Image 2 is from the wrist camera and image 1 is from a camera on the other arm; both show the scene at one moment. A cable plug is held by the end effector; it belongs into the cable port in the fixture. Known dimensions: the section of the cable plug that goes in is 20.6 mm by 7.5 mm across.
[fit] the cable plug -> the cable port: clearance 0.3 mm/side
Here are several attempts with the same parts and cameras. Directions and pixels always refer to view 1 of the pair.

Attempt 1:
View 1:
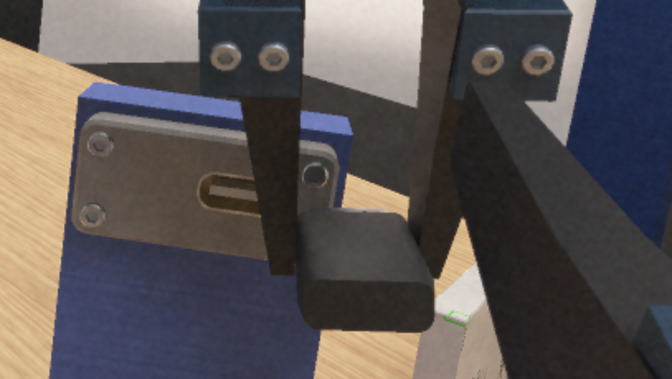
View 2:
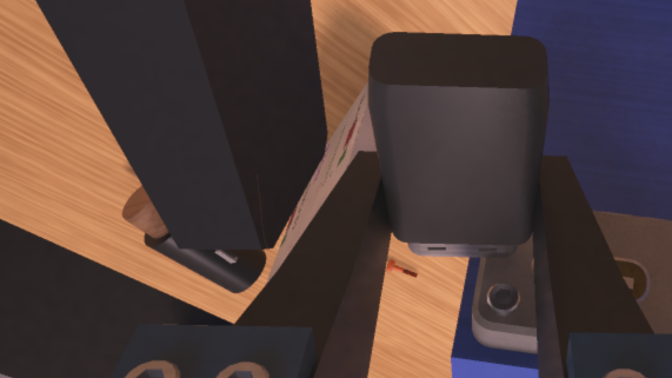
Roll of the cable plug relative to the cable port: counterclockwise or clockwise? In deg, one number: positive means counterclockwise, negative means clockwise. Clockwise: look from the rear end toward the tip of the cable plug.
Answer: +7
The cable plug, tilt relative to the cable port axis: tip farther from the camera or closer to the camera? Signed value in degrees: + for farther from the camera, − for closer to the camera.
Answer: +2
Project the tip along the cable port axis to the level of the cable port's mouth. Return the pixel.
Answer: (346, 218)

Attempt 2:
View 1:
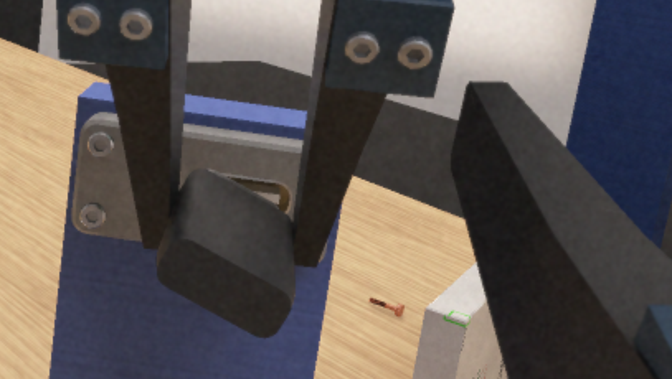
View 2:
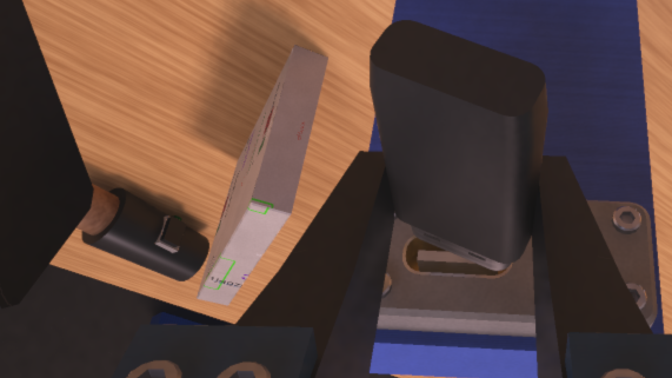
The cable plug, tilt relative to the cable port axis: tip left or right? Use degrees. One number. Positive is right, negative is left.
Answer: 0
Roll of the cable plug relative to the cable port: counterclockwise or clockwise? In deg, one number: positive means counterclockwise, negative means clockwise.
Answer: -22
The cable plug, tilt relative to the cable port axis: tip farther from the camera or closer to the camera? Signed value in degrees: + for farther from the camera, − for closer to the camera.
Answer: 0
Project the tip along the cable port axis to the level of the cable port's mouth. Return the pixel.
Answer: (239, 184)

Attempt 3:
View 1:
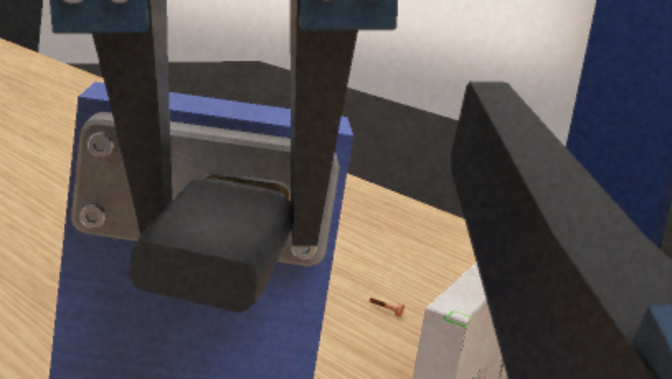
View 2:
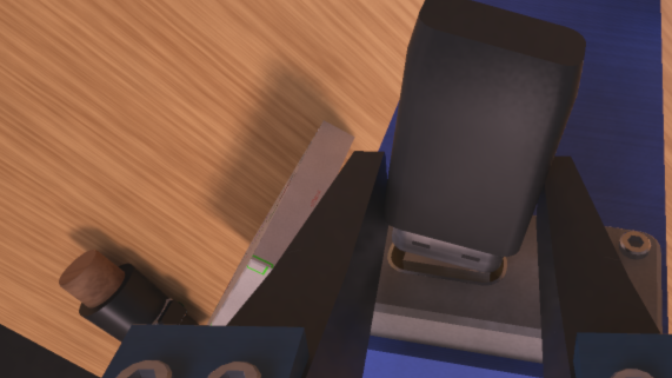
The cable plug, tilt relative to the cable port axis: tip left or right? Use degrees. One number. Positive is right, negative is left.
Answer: +9
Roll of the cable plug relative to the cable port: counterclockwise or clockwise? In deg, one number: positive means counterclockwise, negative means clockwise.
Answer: -1
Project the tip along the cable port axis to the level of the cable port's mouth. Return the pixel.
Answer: (244, 195)

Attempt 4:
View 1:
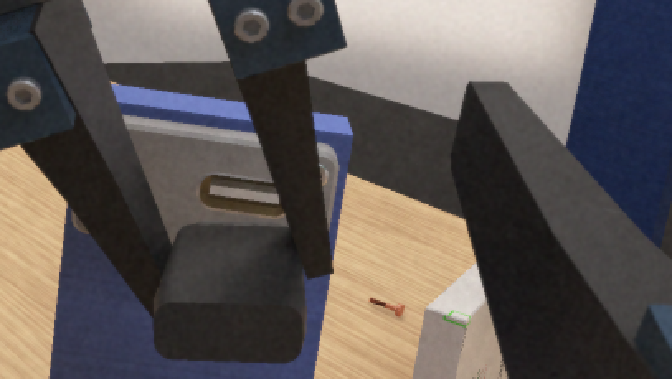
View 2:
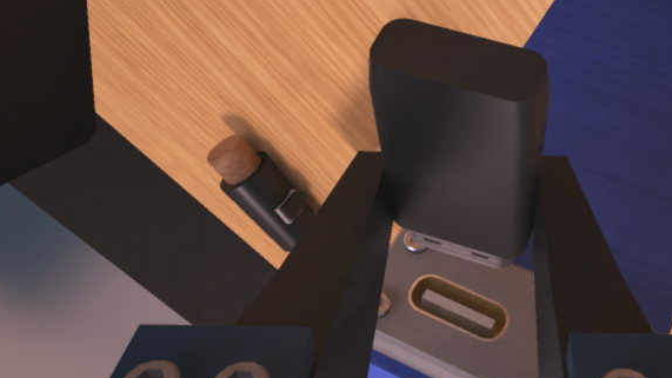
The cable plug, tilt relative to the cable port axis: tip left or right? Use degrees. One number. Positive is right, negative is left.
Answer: 0
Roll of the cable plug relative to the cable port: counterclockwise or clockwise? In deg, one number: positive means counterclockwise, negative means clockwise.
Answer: +7
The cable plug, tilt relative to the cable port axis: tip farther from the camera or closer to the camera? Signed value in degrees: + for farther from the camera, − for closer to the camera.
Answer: +3
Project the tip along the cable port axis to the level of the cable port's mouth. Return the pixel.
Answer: (243, 203)
